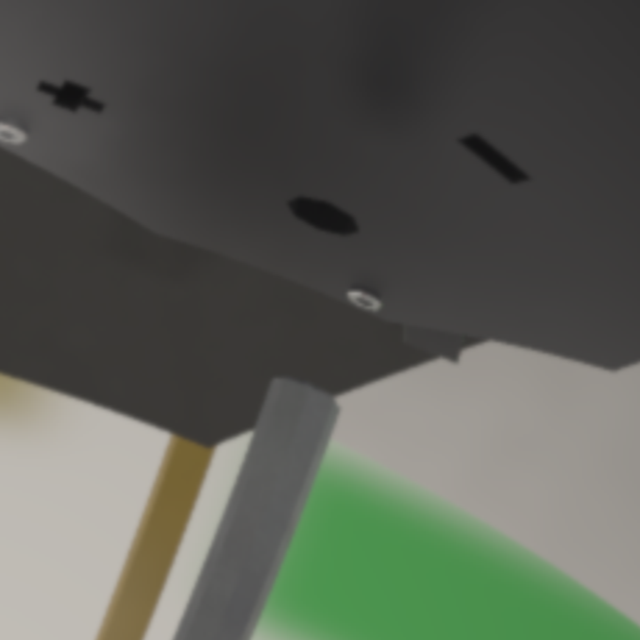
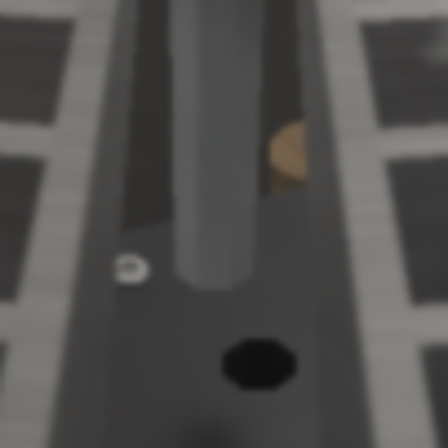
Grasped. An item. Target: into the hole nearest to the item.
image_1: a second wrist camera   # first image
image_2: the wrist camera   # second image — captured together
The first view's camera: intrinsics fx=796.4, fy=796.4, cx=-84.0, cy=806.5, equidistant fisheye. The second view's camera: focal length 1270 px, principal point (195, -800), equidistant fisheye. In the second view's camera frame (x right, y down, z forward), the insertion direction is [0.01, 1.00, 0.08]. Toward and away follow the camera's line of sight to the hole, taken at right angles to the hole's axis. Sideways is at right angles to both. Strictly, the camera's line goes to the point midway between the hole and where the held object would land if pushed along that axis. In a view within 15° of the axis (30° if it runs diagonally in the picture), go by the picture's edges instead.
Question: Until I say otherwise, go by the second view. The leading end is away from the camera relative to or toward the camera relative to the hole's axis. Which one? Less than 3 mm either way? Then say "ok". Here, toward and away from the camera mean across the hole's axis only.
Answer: ok
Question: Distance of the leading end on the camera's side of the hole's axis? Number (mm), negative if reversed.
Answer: -0.2
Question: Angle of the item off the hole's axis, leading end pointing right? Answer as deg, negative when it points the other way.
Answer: -1
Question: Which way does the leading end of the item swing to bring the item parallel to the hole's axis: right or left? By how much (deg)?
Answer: right, 1°
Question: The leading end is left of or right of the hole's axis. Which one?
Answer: left
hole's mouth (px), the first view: (323, 216)
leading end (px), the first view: (308, 390)
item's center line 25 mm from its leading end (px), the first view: (223, 610)
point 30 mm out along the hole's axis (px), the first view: (238, 471)
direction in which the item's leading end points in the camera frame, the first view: [0.31, -0.86, -0.41]
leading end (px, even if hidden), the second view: (214, 264)
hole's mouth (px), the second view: (259, 364)
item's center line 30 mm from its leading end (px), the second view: (216, 54)
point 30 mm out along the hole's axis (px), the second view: (264, 197)
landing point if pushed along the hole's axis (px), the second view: (215, 362)
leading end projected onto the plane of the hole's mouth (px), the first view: (356, 237)
